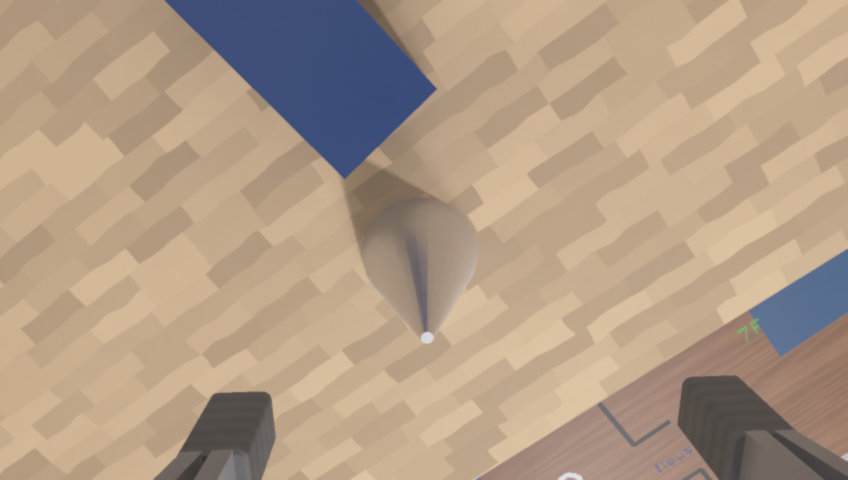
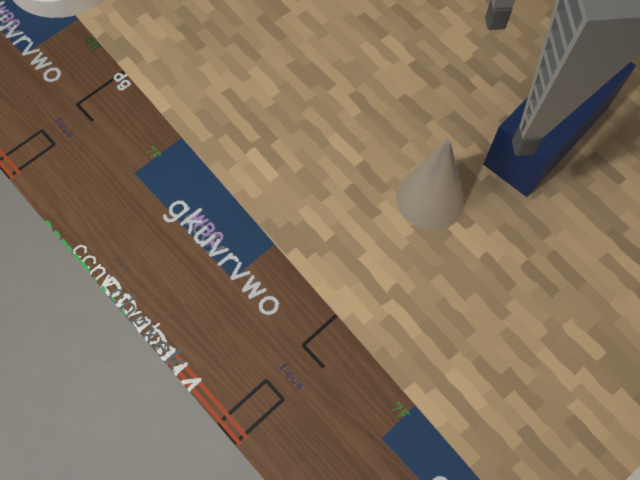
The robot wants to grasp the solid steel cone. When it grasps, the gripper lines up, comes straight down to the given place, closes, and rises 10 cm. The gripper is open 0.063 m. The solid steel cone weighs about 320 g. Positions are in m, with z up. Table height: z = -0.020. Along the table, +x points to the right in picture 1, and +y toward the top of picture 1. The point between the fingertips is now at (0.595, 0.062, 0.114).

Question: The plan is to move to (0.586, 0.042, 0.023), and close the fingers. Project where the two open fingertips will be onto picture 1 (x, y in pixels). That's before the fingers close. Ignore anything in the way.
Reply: (311, 303) and (510, 297)

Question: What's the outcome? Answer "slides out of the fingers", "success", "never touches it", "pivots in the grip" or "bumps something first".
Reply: success

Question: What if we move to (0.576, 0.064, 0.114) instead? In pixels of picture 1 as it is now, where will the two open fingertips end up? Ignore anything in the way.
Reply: (141, 403) and (554, 389)

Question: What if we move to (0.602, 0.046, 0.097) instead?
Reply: (337, 436) and (664, 424)

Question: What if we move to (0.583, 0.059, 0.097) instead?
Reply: (227, 374) and (567, 362)
